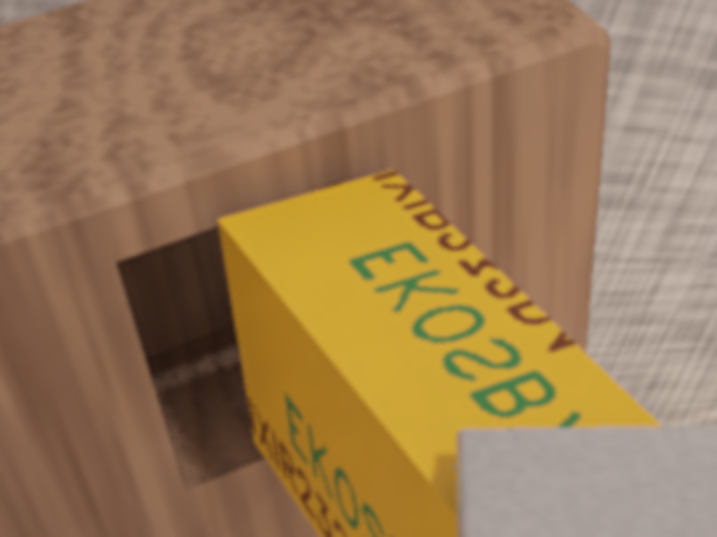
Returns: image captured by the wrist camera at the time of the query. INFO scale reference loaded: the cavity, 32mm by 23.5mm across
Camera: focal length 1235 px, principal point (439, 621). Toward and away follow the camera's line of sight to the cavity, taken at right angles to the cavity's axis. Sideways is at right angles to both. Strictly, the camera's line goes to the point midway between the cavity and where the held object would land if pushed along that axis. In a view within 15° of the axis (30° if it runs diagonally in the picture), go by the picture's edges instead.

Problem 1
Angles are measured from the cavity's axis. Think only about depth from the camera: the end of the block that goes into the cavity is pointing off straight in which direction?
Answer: Away from the camera
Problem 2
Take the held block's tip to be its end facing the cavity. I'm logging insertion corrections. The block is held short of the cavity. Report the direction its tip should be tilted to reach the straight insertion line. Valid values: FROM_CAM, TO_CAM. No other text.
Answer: TO_CAM
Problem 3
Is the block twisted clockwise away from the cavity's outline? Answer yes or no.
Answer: Yes
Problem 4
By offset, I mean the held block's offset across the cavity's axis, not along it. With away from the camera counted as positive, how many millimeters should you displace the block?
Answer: 1.9 mm
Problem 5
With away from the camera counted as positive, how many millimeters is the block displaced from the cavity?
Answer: -1.9 mm
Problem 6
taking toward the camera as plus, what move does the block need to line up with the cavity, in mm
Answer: -1.9 mm
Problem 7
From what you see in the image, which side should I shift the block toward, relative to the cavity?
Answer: The left
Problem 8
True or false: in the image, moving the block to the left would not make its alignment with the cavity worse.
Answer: True
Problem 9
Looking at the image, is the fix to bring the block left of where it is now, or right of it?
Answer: The fix is to bring it left.
